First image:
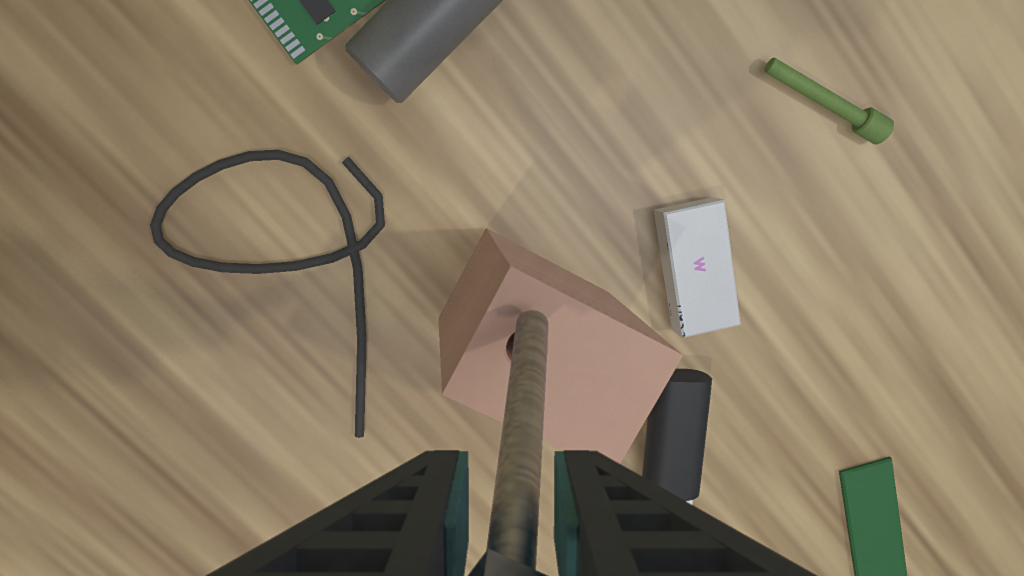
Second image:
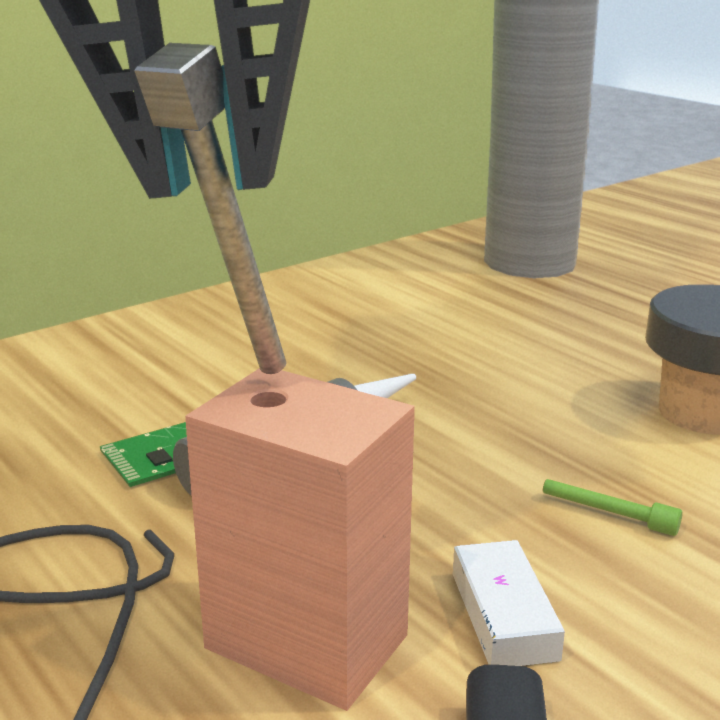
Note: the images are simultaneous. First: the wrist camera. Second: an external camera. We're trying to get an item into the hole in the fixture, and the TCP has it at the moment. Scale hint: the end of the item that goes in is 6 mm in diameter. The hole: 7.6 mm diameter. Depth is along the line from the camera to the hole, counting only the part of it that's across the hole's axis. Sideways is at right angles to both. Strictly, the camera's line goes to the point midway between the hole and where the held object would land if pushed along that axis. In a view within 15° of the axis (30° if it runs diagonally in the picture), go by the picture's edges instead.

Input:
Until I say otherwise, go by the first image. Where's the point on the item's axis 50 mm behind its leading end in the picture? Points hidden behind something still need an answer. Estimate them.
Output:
[514, 523]
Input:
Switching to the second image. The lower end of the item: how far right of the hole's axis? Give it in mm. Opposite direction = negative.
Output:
+1.4
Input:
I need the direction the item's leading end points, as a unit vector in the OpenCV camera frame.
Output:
[0.18, 0.75, 0.64]
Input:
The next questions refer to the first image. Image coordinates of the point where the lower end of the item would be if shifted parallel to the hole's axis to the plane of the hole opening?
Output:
[529, 317]
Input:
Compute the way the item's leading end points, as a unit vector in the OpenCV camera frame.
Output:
[0.07, -0.46, 0.89]
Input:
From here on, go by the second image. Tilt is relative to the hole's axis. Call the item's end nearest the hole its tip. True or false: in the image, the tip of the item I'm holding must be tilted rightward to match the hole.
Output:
False
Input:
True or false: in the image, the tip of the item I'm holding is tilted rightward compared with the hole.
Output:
True
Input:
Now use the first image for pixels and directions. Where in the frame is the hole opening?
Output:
[526, 348]
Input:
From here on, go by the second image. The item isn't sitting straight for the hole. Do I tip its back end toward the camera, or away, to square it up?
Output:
Away
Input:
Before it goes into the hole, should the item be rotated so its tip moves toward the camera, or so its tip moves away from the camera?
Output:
It should be rotated so its tip moves toward the camera.
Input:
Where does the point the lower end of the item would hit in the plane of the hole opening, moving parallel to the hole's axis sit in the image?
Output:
[274, 385]
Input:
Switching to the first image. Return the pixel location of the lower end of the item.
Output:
[532, 322]
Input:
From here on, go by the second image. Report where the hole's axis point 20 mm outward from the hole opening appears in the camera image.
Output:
[264, 311]
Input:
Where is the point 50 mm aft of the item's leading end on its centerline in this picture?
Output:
[209, 166]
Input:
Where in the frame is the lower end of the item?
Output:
[273, 367]
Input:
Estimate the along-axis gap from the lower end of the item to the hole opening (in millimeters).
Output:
4.4 mm
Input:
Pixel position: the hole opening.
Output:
[268, 397]
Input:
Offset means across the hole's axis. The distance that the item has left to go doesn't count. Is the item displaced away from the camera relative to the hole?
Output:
Yes
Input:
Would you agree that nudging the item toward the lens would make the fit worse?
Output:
No
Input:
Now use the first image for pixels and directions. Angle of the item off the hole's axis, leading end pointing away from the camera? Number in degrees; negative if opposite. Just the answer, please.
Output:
-10
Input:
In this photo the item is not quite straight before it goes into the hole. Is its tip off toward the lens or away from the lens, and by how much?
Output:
Toward the lens, 10°
